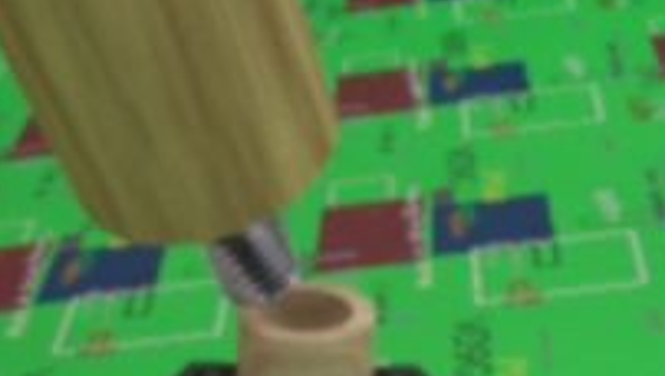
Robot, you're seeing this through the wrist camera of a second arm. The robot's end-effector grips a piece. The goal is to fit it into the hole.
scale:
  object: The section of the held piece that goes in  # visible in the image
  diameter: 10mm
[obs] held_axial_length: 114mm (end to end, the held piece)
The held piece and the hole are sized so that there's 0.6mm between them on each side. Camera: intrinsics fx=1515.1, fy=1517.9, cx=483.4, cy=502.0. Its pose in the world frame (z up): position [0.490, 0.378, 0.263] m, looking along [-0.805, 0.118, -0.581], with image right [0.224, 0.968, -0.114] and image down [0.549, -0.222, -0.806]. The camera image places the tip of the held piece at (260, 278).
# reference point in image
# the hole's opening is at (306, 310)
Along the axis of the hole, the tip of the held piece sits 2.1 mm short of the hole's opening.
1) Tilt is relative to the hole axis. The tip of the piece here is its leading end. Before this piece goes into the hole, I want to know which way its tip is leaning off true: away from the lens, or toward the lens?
Away from the lens
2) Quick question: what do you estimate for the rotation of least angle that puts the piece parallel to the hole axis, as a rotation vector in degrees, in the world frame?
[-19, -16, 3]
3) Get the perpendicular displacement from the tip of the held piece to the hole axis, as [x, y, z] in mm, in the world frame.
[4.7, 4.8, -0.9]
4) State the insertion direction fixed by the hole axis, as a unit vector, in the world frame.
[0.00, -0.19, -0.98]
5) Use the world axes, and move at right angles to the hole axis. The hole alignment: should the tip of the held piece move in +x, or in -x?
+x
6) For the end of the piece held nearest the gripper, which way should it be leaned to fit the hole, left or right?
right
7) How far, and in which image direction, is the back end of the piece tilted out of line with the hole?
16° to the left
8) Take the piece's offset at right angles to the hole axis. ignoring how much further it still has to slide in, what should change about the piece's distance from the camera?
make it closer
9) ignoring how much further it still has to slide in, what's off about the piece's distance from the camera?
it's too far
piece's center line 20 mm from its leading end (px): (206, 150)
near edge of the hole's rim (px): (306, 331)
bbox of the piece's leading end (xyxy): [222, 249, 298, 307]
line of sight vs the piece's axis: 48 degrees
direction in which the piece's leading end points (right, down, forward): [0.18, 0.58, 0.79]
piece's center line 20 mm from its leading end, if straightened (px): (258, 115)
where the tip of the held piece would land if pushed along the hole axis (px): (260, 294)
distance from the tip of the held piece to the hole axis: 6.8 mm
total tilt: 25 degrees
